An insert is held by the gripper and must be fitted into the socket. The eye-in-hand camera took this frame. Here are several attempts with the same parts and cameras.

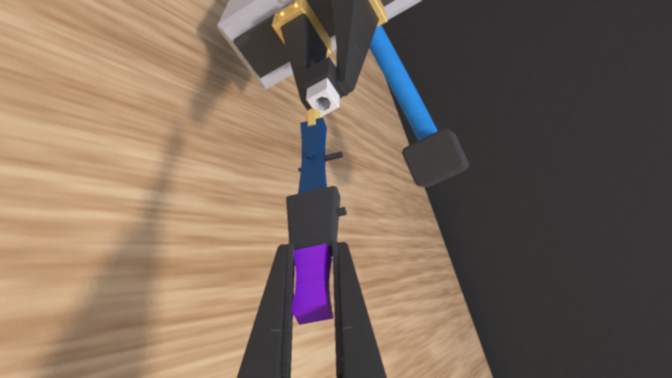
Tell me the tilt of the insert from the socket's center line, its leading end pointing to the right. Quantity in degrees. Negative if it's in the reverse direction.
-2
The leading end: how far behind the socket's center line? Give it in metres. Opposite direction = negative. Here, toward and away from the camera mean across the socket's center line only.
-0.003
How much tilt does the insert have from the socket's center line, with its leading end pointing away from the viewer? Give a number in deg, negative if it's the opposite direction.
-6
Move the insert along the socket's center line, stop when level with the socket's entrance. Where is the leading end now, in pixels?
(314, 96)

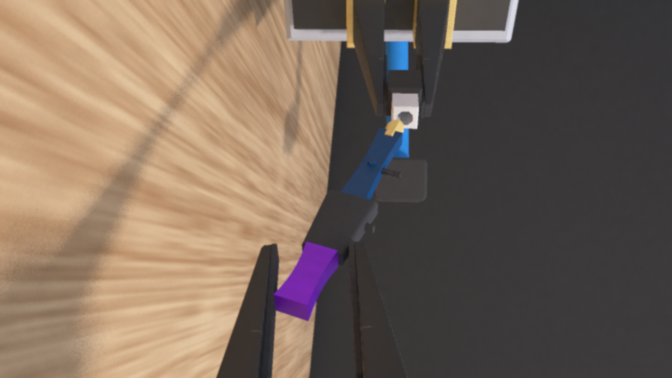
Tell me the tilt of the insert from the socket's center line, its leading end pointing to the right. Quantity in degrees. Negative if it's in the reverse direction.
+18
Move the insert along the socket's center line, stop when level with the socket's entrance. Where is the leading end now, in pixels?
(398, 118)

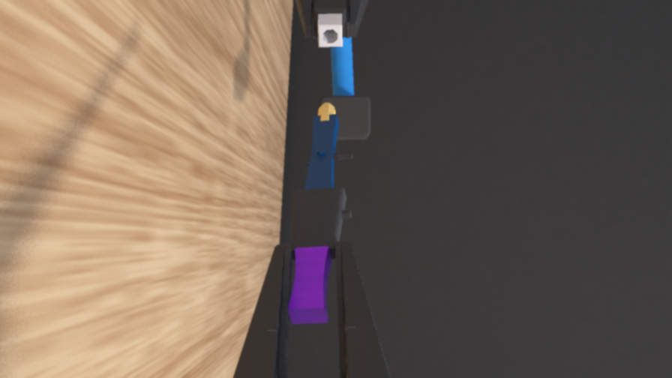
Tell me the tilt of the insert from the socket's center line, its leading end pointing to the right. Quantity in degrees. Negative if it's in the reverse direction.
+2
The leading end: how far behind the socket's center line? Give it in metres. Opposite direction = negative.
+0.010
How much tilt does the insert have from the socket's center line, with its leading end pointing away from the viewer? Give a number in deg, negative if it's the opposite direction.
-1
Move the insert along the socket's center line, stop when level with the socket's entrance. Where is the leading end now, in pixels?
(328, 60)

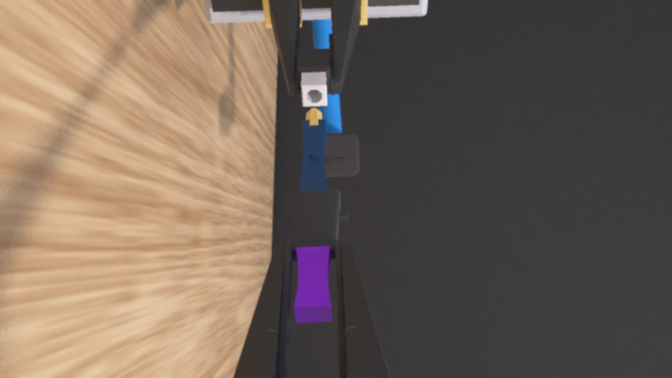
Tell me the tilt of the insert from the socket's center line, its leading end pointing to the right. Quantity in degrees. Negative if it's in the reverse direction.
0
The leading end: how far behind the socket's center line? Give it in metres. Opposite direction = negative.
0.000
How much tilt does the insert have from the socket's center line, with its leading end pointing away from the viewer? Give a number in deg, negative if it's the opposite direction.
0
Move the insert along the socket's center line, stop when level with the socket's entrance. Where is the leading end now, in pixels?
(314, 96)
